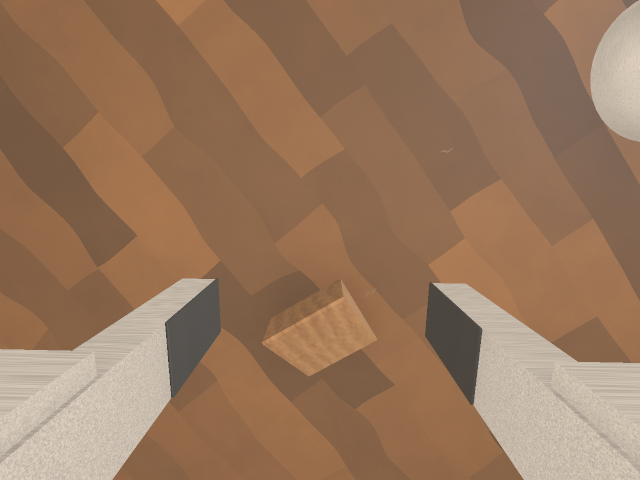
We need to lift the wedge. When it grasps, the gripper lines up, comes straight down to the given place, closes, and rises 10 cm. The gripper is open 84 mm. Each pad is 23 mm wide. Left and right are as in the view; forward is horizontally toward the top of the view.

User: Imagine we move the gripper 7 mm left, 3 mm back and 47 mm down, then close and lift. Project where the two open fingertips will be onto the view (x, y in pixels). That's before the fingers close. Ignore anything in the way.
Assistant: [236, 277] and [385, 279]

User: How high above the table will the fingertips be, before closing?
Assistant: 20 mm

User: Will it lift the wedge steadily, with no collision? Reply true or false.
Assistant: false
